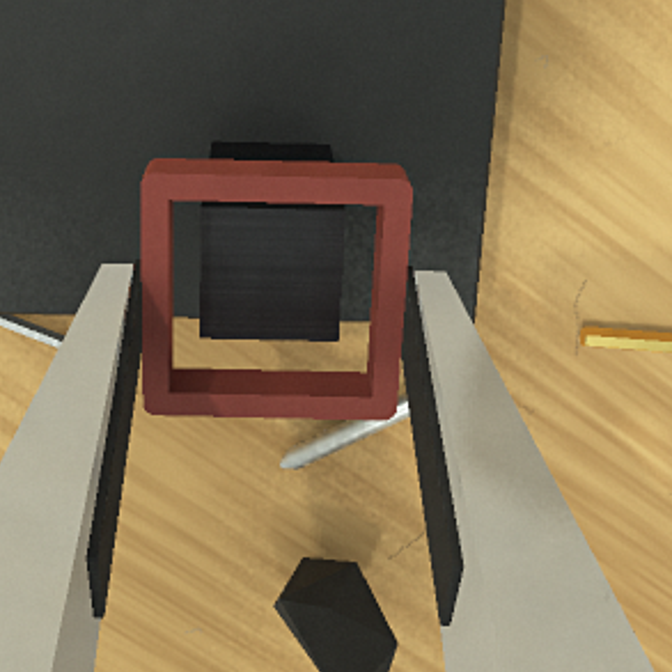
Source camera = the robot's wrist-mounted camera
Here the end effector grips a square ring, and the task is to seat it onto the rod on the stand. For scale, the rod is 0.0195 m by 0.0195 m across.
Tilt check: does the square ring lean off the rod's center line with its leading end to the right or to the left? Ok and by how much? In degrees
0°

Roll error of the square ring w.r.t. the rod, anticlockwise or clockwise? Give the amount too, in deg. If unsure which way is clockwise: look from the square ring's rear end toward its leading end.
0°

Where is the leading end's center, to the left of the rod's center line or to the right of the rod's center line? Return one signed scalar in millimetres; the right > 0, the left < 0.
0

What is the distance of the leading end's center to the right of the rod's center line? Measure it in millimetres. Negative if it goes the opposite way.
0

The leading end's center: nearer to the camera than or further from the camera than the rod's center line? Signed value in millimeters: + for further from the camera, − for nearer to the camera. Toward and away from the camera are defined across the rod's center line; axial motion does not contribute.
-2

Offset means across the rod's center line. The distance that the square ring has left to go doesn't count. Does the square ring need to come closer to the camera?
No.
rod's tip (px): [271, 275]
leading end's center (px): [272, 280]
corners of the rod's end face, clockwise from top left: [200, 207], [345, 210], [338, 341], [199, 338]
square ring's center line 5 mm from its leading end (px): [273, 295]
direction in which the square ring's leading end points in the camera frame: [0.00, -0.30, 0.95]
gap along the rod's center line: 6 mm
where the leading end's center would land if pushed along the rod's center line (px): [272, 263]
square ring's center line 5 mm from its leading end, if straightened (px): [273, 295]
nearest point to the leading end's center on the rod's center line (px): [271, 292]
